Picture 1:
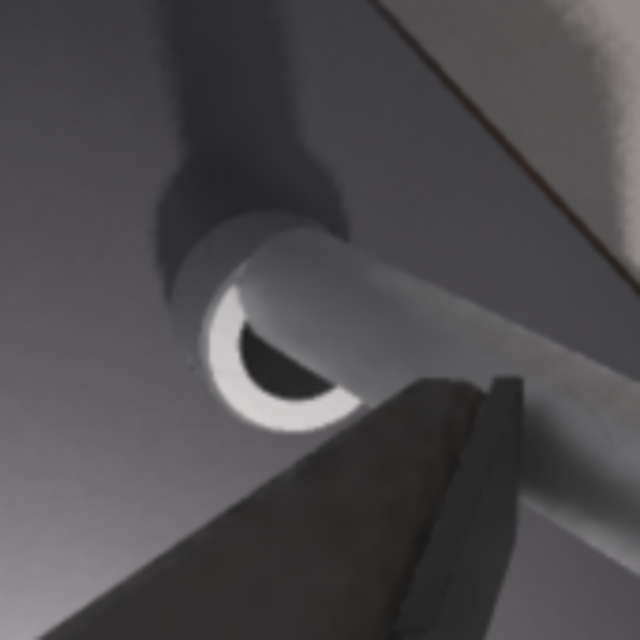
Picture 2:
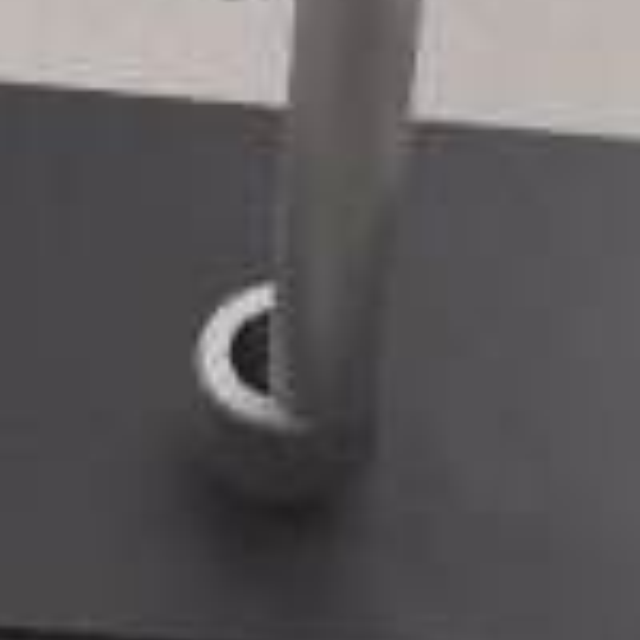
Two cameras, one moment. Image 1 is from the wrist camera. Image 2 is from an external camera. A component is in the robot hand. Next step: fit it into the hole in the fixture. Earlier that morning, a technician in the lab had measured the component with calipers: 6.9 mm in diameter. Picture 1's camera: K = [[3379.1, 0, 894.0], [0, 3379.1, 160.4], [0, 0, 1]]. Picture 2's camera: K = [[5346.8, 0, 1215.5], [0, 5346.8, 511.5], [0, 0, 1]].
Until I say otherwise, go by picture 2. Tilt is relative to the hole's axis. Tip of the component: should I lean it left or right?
Right.
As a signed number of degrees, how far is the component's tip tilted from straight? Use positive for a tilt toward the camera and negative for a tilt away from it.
-5°
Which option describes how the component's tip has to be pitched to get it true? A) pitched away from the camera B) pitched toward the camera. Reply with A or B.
B
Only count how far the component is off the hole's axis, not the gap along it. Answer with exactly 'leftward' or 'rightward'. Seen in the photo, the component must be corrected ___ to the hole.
leftward
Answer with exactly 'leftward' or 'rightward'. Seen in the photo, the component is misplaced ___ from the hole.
rightward
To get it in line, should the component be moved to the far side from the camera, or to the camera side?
To the far side from the camera, 2.3 mm.
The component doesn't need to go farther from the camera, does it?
Yes, it does.
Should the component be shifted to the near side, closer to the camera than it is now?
No
